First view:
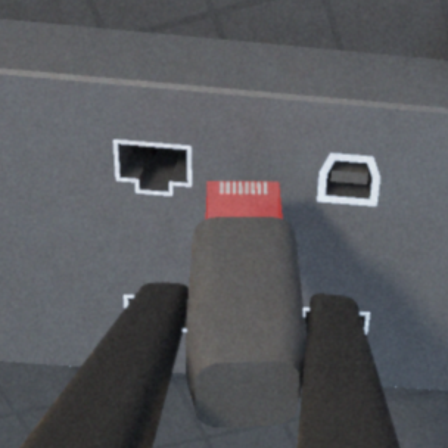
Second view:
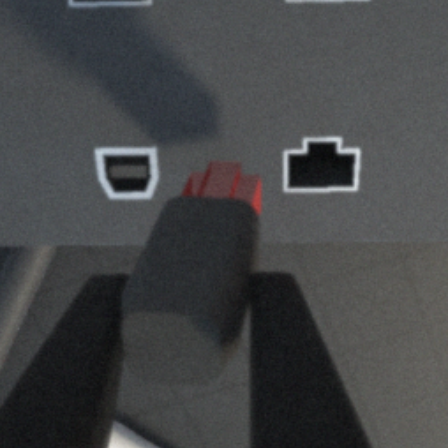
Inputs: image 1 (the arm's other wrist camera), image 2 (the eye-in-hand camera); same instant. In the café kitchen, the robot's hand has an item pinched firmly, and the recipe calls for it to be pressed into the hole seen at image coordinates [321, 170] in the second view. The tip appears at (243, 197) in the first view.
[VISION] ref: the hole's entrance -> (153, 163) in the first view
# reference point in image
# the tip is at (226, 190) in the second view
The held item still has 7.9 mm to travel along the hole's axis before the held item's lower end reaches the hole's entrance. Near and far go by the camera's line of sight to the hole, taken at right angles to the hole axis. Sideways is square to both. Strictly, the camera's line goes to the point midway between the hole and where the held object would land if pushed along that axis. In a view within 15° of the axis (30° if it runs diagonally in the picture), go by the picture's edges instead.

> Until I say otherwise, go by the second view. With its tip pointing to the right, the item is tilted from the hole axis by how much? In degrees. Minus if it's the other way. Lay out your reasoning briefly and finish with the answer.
Tip at (226, 190)
30 mm back along its center line: (193, 287)
If it were straight, that would be at (222, 291)
The difference has a component of 28.6 px to the left
At about 7.16 px/mm, that's 28.6 / 7.16 = 4.0 mm
Its back end leans asin(4.0 / 30) = 8° that way, so its tip points to the right
Answer: 8

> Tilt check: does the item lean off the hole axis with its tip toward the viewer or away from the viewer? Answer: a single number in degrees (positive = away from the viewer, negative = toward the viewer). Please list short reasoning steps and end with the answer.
Tip at (226, 190)
30 mm back along its center line: (193, 287)
If it were straight, that would be at (222, 291)
The difference has a component of 4.6 px toward the viewer
At about 5.95 px/mm, that's 4.6 / 5.95 = 0.8 mm
Its back end leans asin(0.8 / 30) = 2° that way, so its tip points away from the viewer
Answer: 2

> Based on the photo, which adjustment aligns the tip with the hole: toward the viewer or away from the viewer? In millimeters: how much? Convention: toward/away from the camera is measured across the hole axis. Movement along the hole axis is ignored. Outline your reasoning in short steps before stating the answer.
The second view: tip at (226, 190), hole at (321, 170)
The first view: tip at (243, 197), hole at (153, 163)
Let g be the gap along the axis, d the offset away from the second view's camera, and s the offset to the right in the second view
s ≈ -16.4 mm
In the second view it looks 0.7 mm out along the axis: 0.45 g + 0.89 d + 0.11 s = 0.7
In the first view it looks -0.6 mm out along the axis: 0.53 g - 0.77 d + 0.36 s = -0.6
Solving: g = 8.1 mm, d = -1.3 mm
Answer: Away, 1.3 mm
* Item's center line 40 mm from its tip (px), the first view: (246, 369)
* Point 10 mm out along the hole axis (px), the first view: (139, 193)
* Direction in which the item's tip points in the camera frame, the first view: [-0.15, -0.54, 0.83]
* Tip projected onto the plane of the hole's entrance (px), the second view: (227, 169)
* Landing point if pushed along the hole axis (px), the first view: (248, 173)

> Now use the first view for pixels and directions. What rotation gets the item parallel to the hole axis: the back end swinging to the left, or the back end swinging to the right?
Left

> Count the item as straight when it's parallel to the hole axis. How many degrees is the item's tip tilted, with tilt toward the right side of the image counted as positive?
-8°
